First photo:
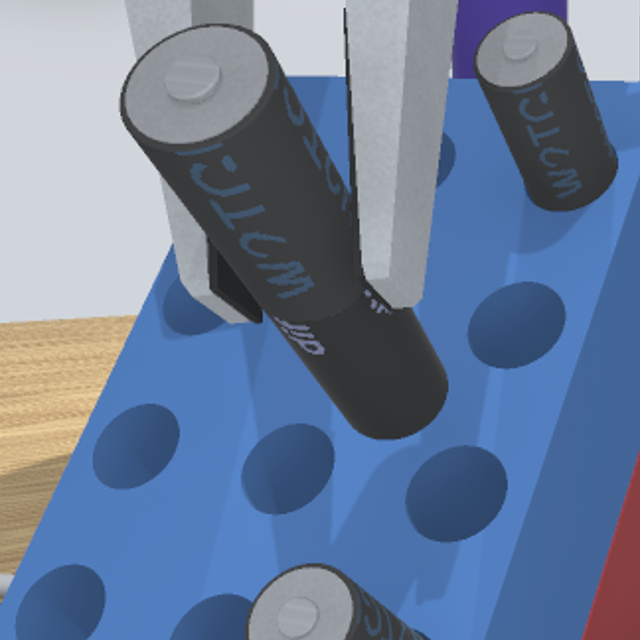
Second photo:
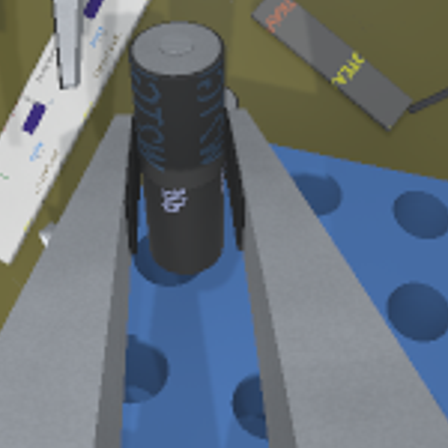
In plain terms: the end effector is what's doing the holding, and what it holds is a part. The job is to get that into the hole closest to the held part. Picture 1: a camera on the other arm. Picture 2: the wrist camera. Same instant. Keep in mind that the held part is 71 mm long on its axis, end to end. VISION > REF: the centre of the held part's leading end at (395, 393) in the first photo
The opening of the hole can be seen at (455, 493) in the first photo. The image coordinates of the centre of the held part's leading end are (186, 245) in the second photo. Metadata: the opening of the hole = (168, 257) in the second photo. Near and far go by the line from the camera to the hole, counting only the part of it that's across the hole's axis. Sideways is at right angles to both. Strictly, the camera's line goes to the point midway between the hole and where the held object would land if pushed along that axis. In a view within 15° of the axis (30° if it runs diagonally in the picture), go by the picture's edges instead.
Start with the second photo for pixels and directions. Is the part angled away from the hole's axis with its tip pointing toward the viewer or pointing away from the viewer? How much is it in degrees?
toward, 1°
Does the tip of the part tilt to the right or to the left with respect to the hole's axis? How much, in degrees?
right, 6°
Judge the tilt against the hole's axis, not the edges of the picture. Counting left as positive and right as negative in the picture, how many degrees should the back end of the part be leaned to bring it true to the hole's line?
-6°
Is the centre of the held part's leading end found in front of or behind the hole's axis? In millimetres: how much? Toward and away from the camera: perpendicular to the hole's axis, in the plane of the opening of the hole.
in front, 10.0 mm
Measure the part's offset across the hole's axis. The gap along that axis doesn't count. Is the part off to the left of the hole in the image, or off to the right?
It's off to the right.
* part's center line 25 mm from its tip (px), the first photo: (341, 309)
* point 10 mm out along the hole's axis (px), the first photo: (435, 468)
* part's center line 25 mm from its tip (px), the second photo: (183, 187)
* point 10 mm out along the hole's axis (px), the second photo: (170, 238)
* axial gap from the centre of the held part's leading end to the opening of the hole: 21.2 mm
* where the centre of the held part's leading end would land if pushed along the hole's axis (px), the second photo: (180, 284)
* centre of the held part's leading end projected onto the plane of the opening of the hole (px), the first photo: (442, 451)
